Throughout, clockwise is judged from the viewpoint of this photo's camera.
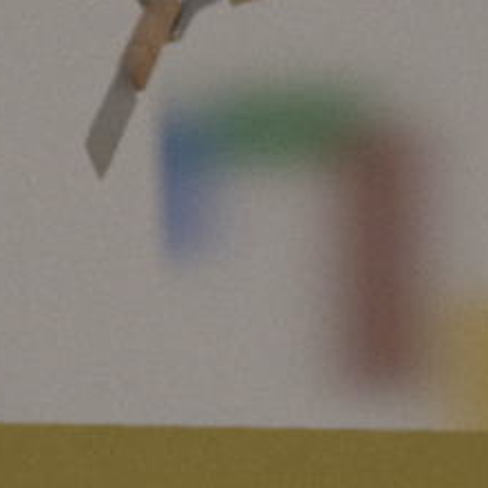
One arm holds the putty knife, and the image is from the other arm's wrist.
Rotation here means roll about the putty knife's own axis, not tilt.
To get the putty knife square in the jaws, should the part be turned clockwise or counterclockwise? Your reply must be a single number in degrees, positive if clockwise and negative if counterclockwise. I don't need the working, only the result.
-16
